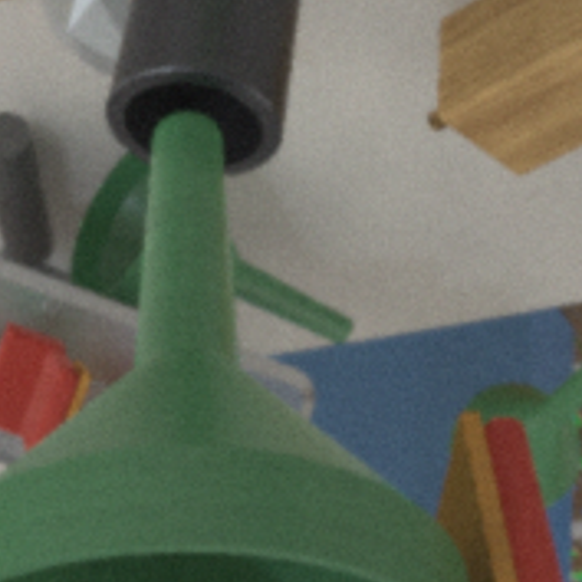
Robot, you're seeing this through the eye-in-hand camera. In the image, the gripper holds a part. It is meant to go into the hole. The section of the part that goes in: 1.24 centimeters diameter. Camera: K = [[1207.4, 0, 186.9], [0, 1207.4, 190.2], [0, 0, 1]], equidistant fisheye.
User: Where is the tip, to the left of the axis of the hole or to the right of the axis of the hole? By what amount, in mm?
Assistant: Left, 0.5 mm

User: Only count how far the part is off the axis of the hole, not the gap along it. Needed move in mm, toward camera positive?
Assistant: -2.3 mm

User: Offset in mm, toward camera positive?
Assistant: 2.3 mm

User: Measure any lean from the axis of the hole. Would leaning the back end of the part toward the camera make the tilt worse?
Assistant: Yes

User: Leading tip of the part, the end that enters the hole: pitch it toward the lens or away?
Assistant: Toward the lens

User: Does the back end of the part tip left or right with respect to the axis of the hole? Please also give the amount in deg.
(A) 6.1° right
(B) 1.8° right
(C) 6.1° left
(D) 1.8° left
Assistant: A

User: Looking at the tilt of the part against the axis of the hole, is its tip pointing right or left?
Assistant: Left
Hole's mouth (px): (193, 127)
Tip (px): (187, 140)
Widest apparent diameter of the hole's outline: 142 px
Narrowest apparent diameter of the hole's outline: 83 px
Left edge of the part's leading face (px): (153, 136)
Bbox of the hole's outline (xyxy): [123, 82, 263, 168]
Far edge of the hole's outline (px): (185, 166)
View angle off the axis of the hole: 54.1°
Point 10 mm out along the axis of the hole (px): (182, 182)
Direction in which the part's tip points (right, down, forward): [0.00, -0.60, 0.80]
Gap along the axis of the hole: 4.2 mm
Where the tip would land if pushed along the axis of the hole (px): (191, 118)
